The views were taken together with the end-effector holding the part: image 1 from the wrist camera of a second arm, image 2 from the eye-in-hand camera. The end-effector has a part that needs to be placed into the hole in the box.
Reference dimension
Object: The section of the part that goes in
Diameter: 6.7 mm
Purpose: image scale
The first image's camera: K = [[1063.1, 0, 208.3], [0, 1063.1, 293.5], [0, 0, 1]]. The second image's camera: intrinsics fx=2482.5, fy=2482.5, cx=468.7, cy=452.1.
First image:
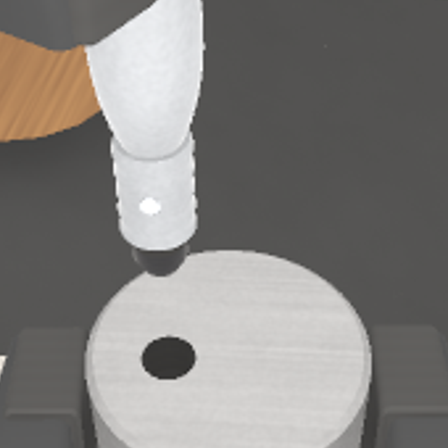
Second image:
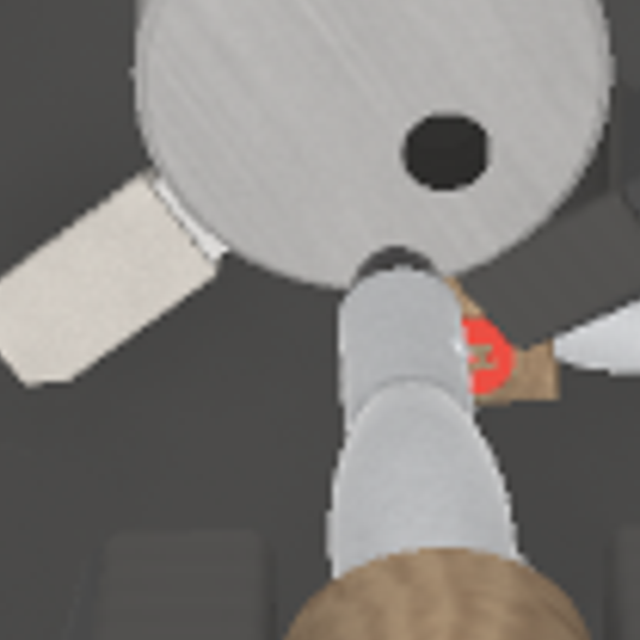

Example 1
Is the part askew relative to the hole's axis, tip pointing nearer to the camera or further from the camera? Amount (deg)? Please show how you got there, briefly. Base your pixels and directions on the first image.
If it were straight, the part would be seen about 43° from end-on
It's seen about 43° from end-on
Its back end leans 43 - 43 = 0°
Answer: 0°
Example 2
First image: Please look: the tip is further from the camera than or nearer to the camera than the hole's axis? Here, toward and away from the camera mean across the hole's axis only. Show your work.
The first image: tip at [161, 262], hole at [168, 357]
The second image: tip at [395, 272], hole at [446, 152]
Let g be the gap along the axis, d the offset away from the first image's camera, and s the offset to the right in the first image
s ≈ 0.1 mm
In the first image it looks 11.8 mm out along the axis: 0.61 g + 0.79 d = 11.8
In the second image it looks -5.1 mm across the axis (right is positive): -0.83 d - 0.56 s = -5.1
Solving: g = 11.5 mm, d = 6.1 mm
Answer: further
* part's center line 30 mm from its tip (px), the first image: [146, 64]
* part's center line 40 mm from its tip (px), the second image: [428, 603]
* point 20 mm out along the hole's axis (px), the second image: [465, 285]
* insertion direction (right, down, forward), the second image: [-0.08, -0.58, 0.81]
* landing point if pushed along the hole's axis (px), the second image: [387, 198]
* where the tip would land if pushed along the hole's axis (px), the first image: [166, 321]
